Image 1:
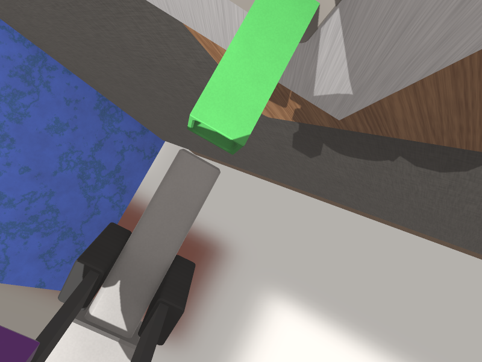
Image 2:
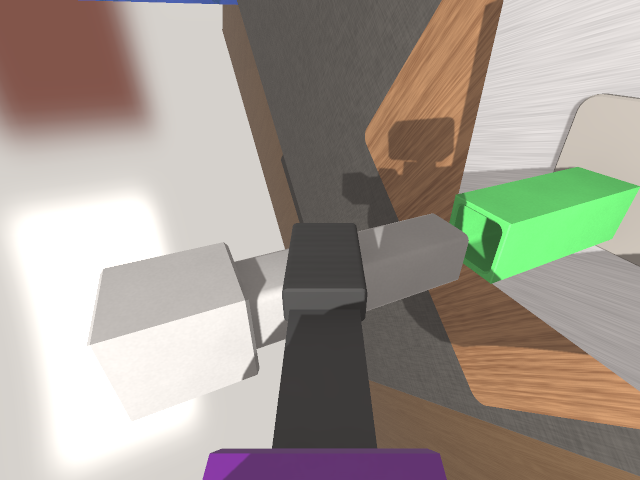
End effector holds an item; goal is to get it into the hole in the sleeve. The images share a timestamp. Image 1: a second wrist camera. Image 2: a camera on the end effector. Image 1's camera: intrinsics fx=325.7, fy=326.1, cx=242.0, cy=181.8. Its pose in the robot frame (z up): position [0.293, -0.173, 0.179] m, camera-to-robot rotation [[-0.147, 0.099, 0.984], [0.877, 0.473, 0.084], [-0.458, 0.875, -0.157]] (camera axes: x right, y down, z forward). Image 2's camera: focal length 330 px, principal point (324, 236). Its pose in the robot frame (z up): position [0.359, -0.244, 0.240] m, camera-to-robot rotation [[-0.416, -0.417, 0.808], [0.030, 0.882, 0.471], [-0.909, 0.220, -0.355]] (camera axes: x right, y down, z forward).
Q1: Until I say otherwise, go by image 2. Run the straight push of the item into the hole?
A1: Yes. It's lined up and straight, so slide it straight in.
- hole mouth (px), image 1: (213, 137)
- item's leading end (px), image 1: (200, 161)
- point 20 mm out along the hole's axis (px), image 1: (191, 175)
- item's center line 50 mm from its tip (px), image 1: (143, 263)
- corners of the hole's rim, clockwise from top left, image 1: (194, 119), (237, 144), (229, 152), (191, 130)
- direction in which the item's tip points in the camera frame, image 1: [0.46, -0.87, 0.16]
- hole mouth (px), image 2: (472, 238)
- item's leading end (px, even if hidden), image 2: (445, 245)
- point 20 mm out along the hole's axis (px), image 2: (430, 250)
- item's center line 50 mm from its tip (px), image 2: (322, 281)
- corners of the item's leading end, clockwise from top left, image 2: (434, 214), (469, 236), (458, 277), (426, 252)
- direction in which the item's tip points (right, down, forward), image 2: [0.91, -0.22, 0.36]
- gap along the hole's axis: 0.0125 m
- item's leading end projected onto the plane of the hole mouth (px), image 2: (471, 238)
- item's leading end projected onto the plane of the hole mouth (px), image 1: (213, 137)
